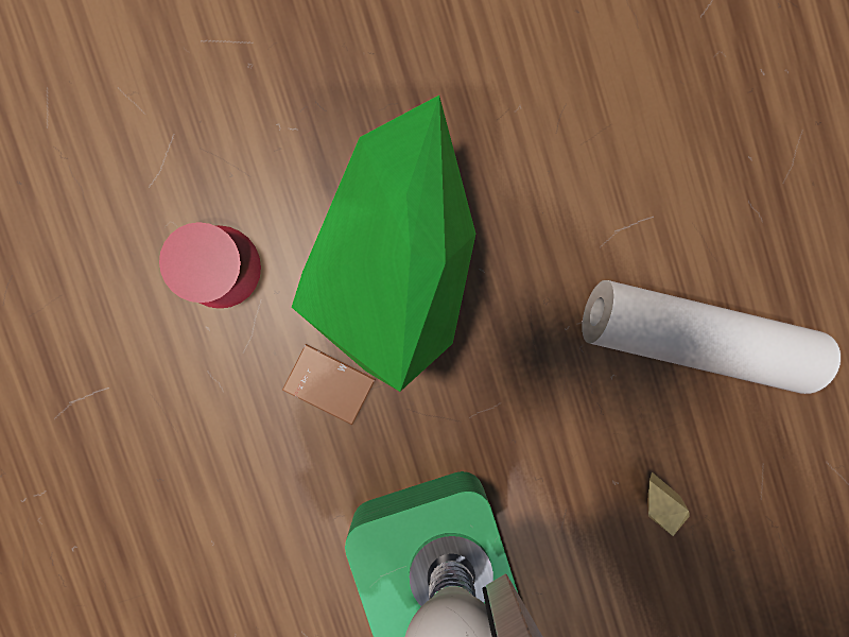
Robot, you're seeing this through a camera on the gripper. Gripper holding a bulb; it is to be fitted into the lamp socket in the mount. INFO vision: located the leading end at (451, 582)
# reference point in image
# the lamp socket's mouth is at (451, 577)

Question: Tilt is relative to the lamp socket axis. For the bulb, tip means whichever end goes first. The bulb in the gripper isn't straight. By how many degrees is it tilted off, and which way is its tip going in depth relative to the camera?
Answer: 3°, tip away from the camera

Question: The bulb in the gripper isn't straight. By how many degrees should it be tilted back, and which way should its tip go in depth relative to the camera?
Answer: 3°, tip toward the camera

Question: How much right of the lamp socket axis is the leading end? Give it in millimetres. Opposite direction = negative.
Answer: -0.1

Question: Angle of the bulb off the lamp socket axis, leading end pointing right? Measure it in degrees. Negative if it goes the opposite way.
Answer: 2

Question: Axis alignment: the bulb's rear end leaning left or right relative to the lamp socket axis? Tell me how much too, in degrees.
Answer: 2° left

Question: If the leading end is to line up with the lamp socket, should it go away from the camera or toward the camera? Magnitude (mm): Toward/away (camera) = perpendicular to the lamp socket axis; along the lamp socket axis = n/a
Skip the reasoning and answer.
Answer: 0.3 mm toward
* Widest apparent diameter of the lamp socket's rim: 48 px
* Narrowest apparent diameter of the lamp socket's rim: 47 px
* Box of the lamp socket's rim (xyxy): [427, 553, 475, 600]
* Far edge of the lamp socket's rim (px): (454, 600)
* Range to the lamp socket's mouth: 18.9 cm
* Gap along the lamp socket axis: 2.3 mm
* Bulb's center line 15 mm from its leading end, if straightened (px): (455, 609)
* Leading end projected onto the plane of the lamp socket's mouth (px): (450, 578)
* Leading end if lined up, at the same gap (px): (451, 581)
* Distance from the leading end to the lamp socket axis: 0.4 mm
